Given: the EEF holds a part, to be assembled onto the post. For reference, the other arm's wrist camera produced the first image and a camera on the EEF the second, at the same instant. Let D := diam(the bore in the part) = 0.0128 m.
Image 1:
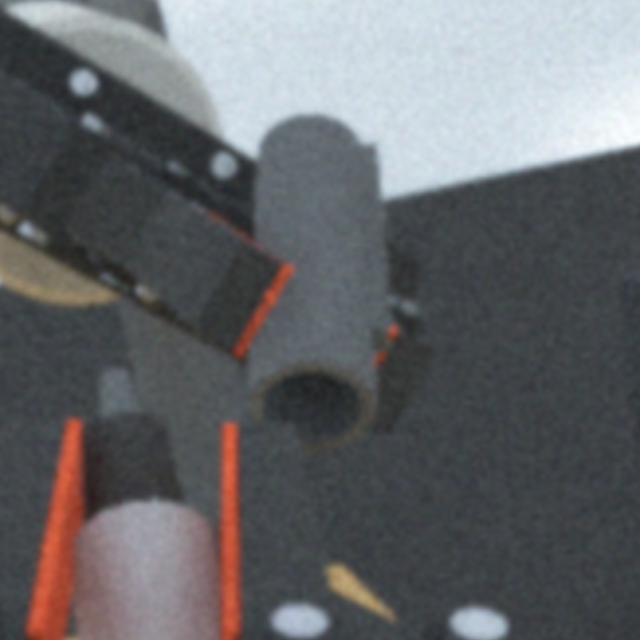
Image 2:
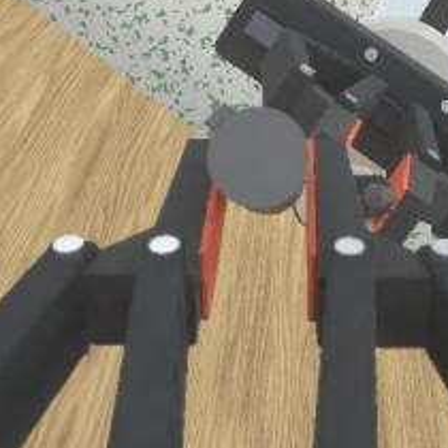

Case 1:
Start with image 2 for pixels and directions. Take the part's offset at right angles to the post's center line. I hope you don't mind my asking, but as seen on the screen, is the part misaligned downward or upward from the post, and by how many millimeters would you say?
Upward, 7.9 mm

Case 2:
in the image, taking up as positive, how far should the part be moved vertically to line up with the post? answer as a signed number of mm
-7.9 mm

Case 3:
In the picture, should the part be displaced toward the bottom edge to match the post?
Yes

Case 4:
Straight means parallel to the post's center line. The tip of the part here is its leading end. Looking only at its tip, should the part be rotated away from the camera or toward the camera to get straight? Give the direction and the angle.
Toward the camera, 14°

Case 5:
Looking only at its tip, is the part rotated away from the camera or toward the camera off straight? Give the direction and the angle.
Away from the camera, 14°

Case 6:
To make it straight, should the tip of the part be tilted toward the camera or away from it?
The tip should be tilted 14° toward the camera.

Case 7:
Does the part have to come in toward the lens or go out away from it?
out

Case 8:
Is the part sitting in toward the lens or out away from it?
in

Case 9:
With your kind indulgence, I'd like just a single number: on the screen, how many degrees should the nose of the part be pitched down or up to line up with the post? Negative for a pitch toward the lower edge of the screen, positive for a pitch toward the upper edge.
+2°

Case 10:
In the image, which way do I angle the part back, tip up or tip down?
Tip up
